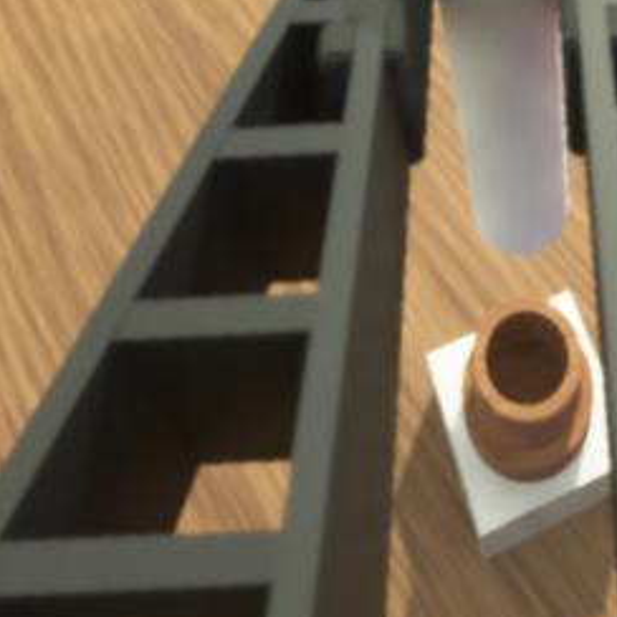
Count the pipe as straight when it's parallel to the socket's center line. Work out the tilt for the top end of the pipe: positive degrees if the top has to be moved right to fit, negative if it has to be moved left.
+2°

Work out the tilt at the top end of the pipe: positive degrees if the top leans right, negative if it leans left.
-2°

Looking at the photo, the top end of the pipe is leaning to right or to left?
left

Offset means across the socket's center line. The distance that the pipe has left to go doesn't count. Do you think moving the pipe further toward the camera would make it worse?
No

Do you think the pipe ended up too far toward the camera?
No

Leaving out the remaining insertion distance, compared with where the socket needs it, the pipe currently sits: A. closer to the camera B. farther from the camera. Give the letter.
B

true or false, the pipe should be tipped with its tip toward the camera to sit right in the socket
false
